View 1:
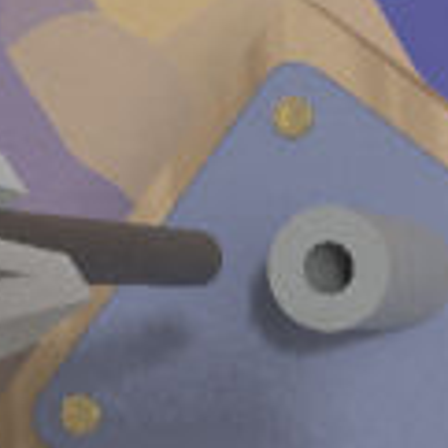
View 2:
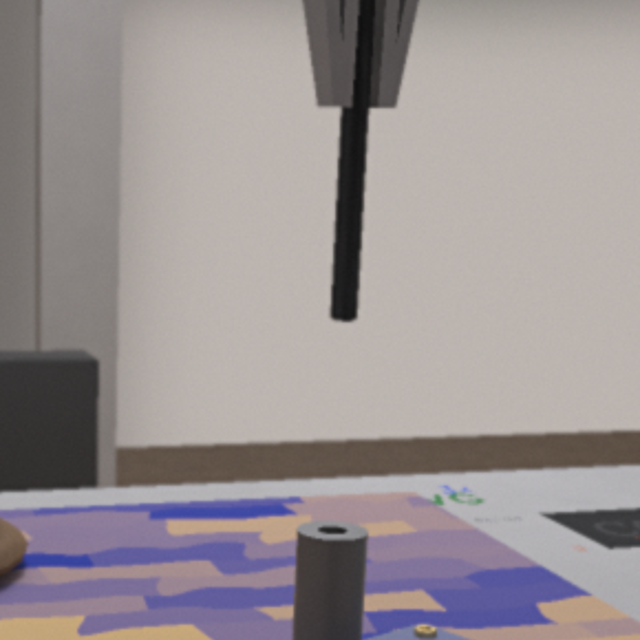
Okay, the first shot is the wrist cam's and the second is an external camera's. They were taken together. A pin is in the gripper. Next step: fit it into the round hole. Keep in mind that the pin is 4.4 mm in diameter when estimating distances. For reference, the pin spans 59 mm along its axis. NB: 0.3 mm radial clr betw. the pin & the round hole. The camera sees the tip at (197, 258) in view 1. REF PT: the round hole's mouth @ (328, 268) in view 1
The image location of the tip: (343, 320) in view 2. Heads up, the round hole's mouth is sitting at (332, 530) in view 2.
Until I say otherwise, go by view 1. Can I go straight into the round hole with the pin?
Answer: Yes. It's lined up and straight, so guide it straight in.
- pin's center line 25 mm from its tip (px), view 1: (64, 249)
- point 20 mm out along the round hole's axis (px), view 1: (259, 263)
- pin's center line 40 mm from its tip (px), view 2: (357, 57)
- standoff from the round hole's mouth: 34.4 mm
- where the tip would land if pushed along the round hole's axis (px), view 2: (332, 530)
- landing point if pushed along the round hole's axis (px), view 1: (327, 267)
